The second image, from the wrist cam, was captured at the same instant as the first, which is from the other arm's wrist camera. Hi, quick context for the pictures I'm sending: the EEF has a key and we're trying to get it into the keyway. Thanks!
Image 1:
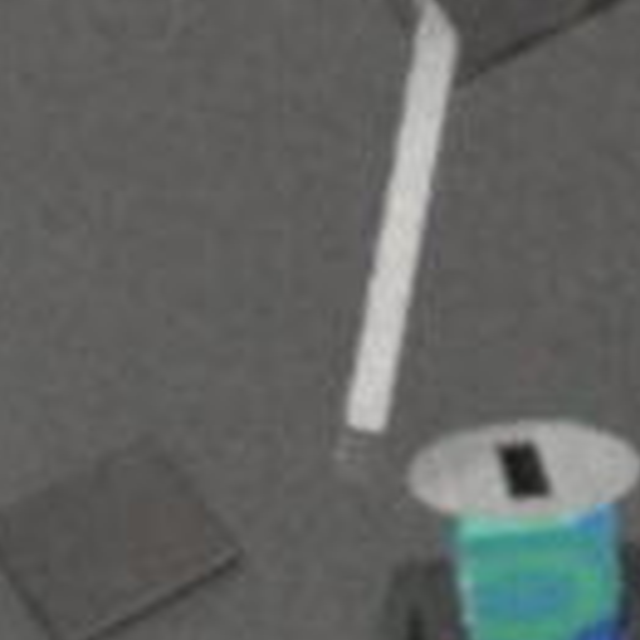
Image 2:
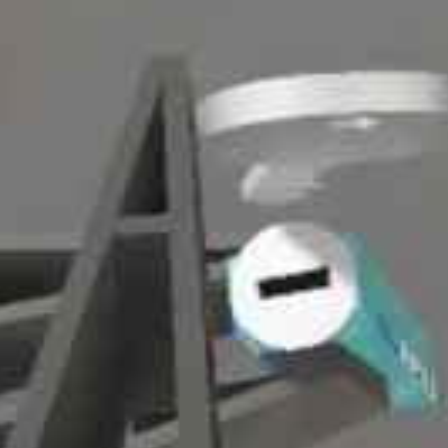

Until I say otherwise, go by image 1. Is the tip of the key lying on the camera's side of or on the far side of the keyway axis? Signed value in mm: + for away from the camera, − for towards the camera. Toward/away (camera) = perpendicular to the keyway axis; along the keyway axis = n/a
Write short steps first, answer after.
Image 1: tip at (353, 478), keyway at (523, 470)
Image 2: tip at (275, 194), keyway at (293, 283)
Let g be the gap along the axis, d the offset away from image 1's camera, and s the offset to the right in image 1
s ≈ -9.9 mm
In image 1 it looks 0.1 mm out along the axis: 0.91 g + 0.42 d + 0.02 s = 0.1
In image 2 it looks 4.9 mm across the axis (right is positive): 0.81 d - 0.59 s = 4.9
Solving: g = 0.9 mm, d = -1.2 mm
Answer: -1.2

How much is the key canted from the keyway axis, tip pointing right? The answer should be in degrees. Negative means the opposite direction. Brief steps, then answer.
Tip at (353, 478)
20 mm back along its center line: (416, 143)
If it were straight, that would be at (324, 151)
The difference has a component of 90.0 px right
At about 17.69 px/mm, that's 90.0 / 17.69 = 5.1 mm
Its tail end leans asin(5.1 / 20) = 15° that way, so its tip points left
Answer: -15

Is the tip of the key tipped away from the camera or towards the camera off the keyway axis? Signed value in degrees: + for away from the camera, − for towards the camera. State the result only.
-24
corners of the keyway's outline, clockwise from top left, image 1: (493, 445), (535, 441), (554, 497), (510, 501)
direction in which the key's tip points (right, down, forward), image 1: [-0.18, 0.98, 0.02]
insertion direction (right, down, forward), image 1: [0.12, 0.91, 0.39]
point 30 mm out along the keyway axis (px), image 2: (195, 172)
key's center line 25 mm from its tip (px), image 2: (310, 153)
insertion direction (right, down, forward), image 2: [0.42, 0.52, 0.75]
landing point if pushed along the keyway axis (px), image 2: (277, 197)
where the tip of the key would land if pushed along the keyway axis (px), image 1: (354, 490)

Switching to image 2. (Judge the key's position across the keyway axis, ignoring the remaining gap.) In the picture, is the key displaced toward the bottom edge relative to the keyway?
No

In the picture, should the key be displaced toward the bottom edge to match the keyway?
Yes
